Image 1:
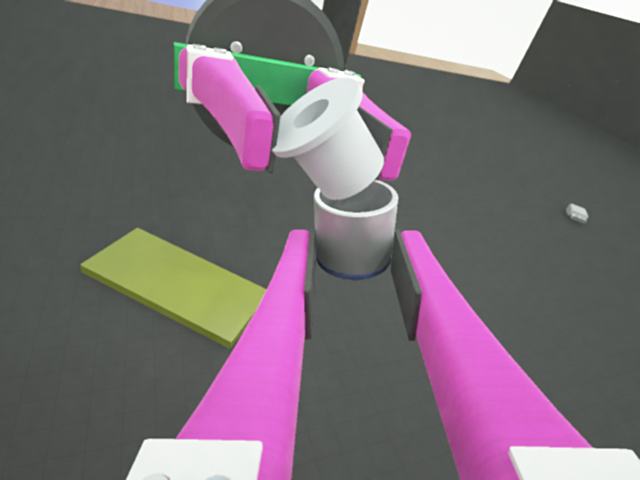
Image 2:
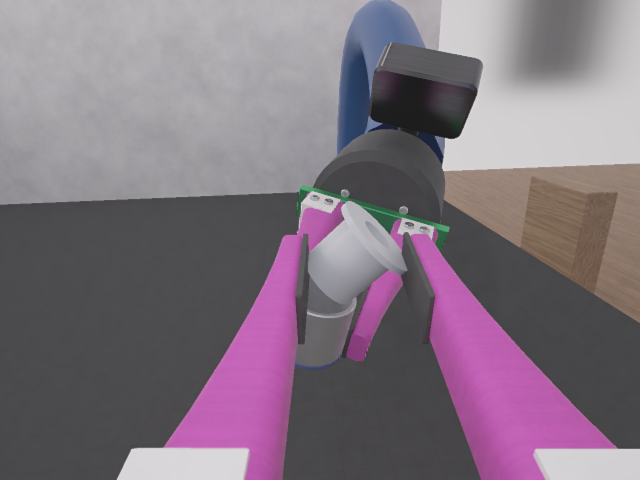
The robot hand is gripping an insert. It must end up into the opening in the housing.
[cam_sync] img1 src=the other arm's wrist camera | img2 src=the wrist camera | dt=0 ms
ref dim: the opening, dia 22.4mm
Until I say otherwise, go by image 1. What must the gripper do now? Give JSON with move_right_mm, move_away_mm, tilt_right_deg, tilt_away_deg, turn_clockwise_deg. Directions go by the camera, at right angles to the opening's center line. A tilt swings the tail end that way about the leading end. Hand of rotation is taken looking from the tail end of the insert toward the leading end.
{"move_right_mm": 1.5, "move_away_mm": -0.5, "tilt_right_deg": 30, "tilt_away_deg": 13, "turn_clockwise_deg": 0}
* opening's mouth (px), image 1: [355, 194]
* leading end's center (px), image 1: [351, 173]
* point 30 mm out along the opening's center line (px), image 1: [359, 91]
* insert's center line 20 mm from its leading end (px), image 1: [314, 119]
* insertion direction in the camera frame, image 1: [0.02, 0.83, 0.56]
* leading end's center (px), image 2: [328, 278]
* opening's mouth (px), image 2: [320, 292]
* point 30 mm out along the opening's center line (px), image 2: [340, 212]
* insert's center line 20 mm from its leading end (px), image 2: [372, 239]
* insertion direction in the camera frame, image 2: [-0.20, 0.87, 0.45]
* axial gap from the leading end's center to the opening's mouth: 6.7 mm
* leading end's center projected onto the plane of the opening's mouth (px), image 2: [323, 294]
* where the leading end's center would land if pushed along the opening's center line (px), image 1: [350, 193]

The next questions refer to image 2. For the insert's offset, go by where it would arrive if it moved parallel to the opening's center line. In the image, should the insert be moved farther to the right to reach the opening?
No

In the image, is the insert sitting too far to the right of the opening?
Yes

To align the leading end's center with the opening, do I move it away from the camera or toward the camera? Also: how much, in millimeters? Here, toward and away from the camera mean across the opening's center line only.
away, 0.8 mm
